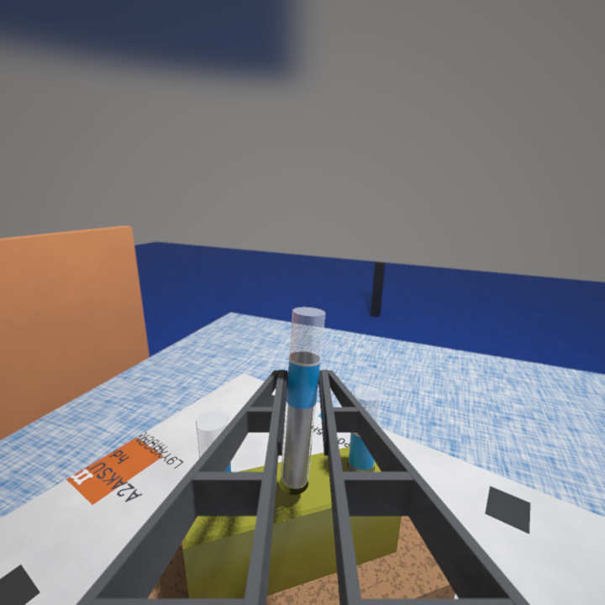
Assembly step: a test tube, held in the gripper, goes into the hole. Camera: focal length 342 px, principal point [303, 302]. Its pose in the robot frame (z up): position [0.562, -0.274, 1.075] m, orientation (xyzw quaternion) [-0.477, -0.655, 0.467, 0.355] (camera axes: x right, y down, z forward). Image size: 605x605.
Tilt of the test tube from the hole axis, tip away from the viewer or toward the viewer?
toward
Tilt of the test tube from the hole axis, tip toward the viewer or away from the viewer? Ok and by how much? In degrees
4° toward
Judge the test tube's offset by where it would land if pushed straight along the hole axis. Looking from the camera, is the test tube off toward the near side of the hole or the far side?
Near side
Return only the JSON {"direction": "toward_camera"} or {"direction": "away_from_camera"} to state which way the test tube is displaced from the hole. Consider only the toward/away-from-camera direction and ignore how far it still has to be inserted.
{"direction": "toward_camera"}
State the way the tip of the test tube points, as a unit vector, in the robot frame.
[0.09, -0.04, -1.00]
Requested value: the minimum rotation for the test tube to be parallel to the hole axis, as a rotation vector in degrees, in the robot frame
[2, 5, 0]
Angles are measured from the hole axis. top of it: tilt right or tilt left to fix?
left
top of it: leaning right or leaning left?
right
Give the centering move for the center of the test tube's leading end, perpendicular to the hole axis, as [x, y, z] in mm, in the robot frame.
[-5.7, -1.9, 0.0]
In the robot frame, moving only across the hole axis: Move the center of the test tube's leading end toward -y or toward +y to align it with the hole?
-y
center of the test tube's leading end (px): [294, 478]
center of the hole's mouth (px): [294, 482]
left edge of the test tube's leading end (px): [281, 478]
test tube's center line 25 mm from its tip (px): [299, 420]
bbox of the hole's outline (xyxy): [279, 471, 308, 494]
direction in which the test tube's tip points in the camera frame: [-0.08, 0.97, 0.24]
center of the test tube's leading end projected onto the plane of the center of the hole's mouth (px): [294, 495]
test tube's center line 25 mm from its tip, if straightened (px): [295, 423]
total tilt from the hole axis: 6°
